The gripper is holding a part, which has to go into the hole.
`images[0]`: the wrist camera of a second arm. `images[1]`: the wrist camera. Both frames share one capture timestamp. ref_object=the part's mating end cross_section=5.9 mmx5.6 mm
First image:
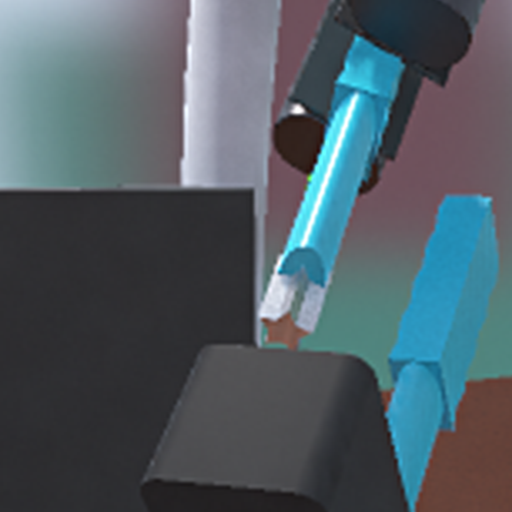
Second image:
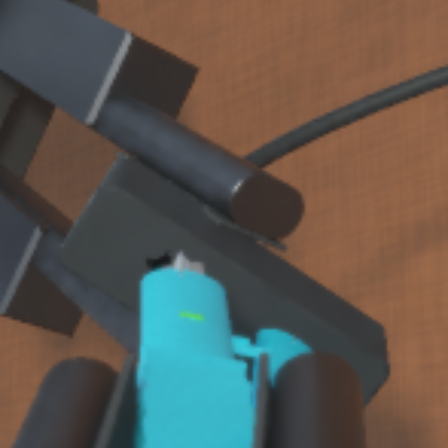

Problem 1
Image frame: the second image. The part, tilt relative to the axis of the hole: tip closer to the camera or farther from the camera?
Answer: farther
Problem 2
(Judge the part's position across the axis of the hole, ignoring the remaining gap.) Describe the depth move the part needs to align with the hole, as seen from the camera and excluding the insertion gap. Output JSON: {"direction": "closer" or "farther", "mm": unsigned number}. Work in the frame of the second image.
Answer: {"direction": "farther", "mm": 7.4}
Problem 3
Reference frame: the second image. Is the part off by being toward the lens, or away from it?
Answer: Toward the lens, 7.4 mm.
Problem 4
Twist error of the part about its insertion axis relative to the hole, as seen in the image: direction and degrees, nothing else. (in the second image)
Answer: counterclockwise 22°
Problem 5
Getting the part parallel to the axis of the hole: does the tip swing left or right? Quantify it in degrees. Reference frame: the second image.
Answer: right, 6°
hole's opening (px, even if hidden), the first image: x=311, y=454
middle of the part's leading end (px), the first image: x=284, y=331
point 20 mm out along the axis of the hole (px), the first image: x=364, y=307
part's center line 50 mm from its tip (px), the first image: x=372, y=75
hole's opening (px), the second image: x=162, y=270
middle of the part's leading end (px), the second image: x=182, y=271
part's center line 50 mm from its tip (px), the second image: x=193, y=430
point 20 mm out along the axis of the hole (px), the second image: x=146, y=320
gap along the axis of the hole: 1.63 cm
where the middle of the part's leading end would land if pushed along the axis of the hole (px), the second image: x=193, y=233
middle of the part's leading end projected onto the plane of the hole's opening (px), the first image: x=235, y=451
